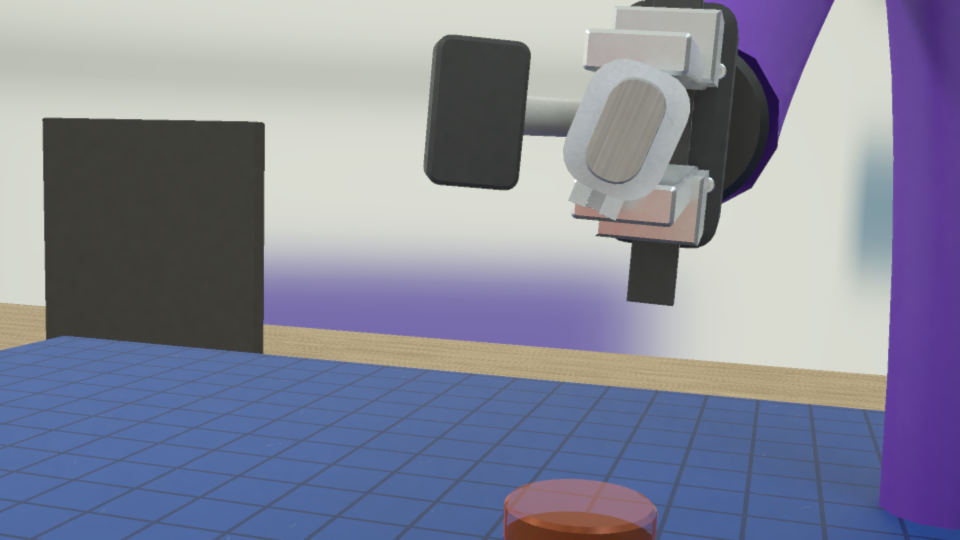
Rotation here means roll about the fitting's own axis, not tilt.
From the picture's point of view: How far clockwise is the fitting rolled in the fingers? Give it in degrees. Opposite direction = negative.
19
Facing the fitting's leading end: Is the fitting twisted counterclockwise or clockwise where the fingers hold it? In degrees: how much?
clockwise, 19 deg
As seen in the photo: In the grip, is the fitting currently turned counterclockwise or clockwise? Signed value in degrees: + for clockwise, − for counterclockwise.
19
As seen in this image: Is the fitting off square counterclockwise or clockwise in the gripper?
clockwise
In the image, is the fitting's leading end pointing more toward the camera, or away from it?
toward
